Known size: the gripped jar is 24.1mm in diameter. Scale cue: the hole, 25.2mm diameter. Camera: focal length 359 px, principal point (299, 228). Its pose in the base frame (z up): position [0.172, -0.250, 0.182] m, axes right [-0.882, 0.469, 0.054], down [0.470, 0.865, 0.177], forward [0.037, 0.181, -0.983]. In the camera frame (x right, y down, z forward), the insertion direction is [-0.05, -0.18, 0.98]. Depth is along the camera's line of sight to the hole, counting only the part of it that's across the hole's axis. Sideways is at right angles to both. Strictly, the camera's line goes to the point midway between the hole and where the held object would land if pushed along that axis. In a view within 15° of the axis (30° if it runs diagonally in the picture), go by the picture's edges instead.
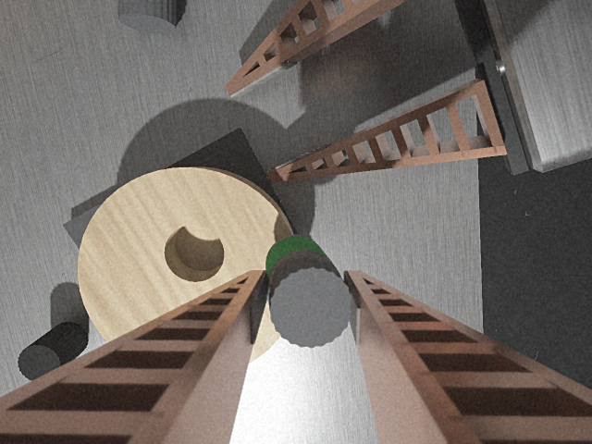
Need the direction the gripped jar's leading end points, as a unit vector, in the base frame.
[0.06, 0.00, -1.00]
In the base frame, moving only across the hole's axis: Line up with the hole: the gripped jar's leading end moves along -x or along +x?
+x
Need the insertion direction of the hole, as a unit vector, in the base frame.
[0.00, 0.00, -1.00]
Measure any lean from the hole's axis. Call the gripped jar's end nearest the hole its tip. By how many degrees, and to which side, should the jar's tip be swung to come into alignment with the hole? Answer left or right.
2 degrees, right
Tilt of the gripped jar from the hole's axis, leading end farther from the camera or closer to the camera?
farther
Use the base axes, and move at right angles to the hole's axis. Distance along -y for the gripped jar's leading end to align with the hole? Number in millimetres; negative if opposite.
+21.8
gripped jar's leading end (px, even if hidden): (294, 262)
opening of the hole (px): (194, 253)
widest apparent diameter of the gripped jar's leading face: 49 px
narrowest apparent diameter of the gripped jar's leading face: 47 px
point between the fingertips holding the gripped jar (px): (305, 284)
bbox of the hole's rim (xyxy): [164, 224, 224, 281]
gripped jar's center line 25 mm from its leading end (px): (301, 280)
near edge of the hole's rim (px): (204, 226)
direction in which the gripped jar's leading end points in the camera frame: [-0.10, -0.15, 0.98]
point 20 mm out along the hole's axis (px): (181, 267)
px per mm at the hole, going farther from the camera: 2.3
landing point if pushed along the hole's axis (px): (294, 257)
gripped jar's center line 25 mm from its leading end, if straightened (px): (297, 282)
